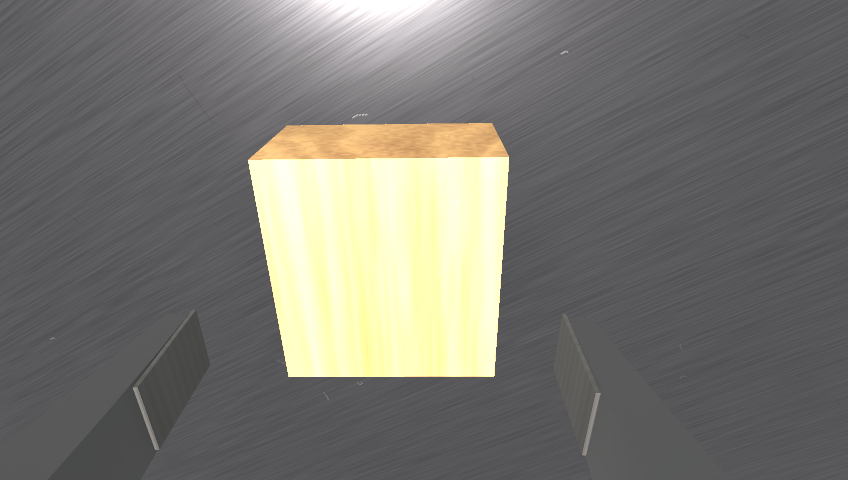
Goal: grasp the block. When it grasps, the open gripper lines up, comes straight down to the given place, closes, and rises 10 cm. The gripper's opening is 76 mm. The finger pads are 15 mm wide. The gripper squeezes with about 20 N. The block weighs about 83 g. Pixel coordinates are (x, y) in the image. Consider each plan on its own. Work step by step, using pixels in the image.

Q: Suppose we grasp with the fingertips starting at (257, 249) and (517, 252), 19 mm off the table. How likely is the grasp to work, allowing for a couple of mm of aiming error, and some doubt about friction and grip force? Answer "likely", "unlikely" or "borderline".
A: Way in: clear.
The fingers overlap it by 15 mm from their tips.
Width at the pads: 60 mm
Once gripped, the pads press on it head-on.
Weight: about 83 g
Center of mass: (390, 250), 1 mm horizontally from the middle of where it's gripped
The pads can hold that.
Answer: likely

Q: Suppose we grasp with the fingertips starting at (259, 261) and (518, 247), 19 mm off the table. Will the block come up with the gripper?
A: Way in: clear.
The fingers overlap it by 15 mm from their tips.
Width at the pads: 60 mm
Once gripped, the pads press on it head-on.
Weight: about 83 g
Center of mass: (390, 250), 0 mm horizontally from the middle of where it's gripped
The pads can hold that.
Answer: Yes

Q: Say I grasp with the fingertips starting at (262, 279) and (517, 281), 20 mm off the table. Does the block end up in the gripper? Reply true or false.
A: Way in: clear.
The fingers overlap it by 14 mm from their tips.
Width at the pads: 60 mm
Once gripped, the pads press on it head-on.
Weight: about 83 g
Center of mass: (390, 250), 9 mm horizontally from the middle of where it's gripped
The pads can hold that.
Answer: true

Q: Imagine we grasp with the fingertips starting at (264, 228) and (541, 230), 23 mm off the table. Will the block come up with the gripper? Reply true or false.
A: Way in: clear.
The fingers overlap it by 11 mm from their tips.
Width at the pads: 60 mm
Once gripped, the pads press on it head-on.
Weight: about 83 g
Center of mass: (390, 250), 10 mm horizontally from the middle of where it's gripped
The pads can hold that.
Answer: true

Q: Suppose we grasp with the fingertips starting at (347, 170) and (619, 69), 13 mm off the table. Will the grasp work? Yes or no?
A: Way in: a finger hits the block at (318, 171).
Answer: No

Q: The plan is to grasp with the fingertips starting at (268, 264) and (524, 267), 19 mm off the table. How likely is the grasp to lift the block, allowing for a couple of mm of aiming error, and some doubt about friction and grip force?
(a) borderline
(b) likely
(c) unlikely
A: Way in: clear.
The fingers overlap it by 15 mm from their tips.
Width at the pads: 60 mm
Once gripped, the pads press on it head-on.
Weight: about 83 g
Center of mass: (390, 250), 4 mm horizontally from the middle of where it's gripped
The pads can hold that.
Answer: b
